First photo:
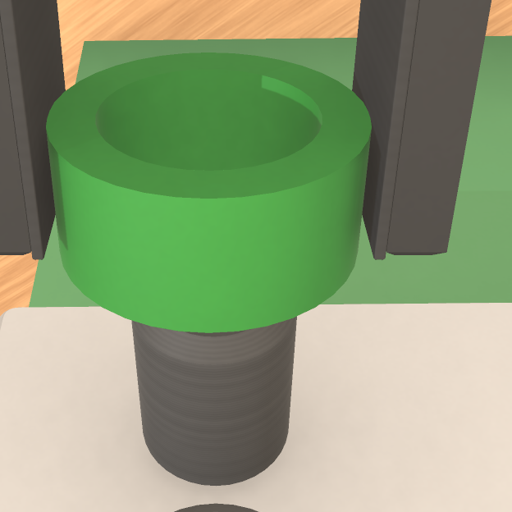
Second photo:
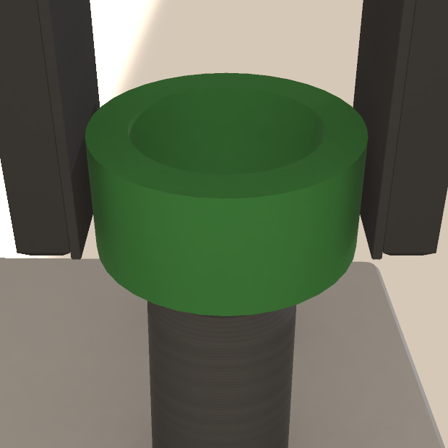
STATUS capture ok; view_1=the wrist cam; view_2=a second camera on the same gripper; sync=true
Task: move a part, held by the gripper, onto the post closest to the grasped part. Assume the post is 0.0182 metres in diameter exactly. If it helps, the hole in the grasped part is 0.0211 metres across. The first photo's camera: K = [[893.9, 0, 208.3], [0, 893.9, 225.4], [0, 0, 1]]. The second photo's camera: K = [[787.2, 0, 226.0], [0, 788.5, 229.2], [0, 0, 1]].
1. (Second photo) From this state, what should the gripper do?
Tilt the part's tail end 8 deg away from the viewer, pivoting on its leading end. Then guide it straight on.
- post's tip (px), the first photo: (213, 287)
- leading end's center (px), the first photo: (208, 239)
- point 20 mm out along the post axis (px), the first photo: (211, 133)
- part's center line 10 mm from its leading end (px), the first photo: (208, 152)
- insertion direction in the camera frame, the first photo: [0.01, 0.75, 0.66]
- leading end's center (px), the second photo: (226, 235)
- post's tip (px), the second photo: (222, 286)
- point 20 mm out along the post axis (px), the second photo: (224, 127)
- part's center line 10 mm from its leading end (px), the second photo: (226, 160)
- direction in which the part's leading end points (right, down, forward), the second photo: [0.00, 0.84, 0.55]
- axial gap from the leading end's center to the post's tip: 6.9 mm
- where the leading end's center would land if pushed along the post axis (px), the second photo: (225, 287)
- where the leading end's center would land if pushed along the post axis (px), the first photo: (209, 287)
